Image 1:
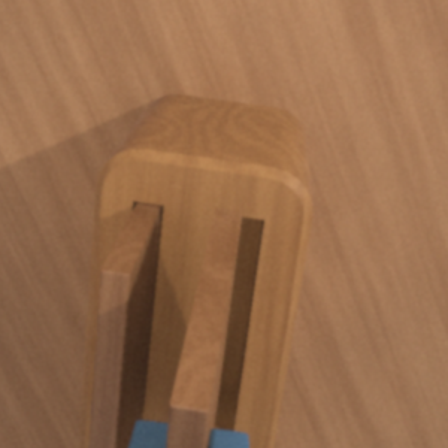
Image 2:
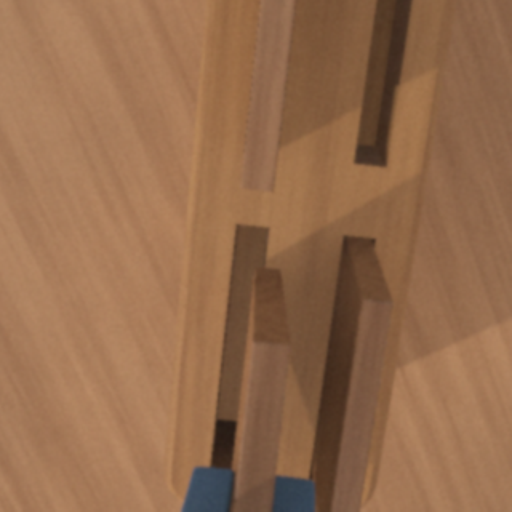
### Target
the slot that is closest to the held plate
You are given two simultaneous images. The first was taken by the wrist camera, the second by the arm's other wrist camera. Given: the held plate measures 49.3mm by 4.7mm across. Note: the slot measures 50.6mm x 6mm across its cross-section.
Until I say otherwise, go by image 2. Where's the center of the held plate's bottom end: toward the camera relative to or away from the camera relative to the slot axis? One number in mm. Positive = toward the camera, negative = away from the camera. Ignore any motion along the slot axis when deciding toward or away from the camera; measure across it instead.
-6.6
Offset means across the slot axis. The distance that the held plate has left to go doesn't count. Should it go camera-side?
Yes.
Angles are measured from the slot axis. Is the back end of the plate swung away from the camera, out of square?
No
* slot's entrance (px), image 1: (233,331)
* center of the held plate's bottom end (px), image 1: (216,314)
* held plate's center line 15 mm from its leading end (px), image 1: (204,377)
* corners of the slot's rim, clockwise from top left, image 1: (233,215), (264,220), (233,436), (204,432)
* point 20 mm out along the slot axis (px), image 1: (223,402)
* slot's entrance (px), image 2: (238,353)
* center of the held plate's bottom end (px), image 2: (252,401)
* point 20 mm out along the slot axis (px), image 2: (230,420)
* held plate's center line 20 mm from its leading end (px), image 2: (251,456)
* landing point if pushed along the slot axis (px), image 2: (253,387)
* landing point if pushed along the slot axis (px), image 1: (219,300)
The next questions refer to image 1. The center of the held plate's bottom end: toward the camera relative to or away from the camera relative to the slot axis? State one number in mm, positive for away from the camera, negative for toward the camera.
-6.5
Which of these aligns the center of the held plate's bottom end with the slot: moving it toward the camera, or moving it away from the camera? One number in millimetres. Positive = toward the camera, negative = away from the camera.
-6.5
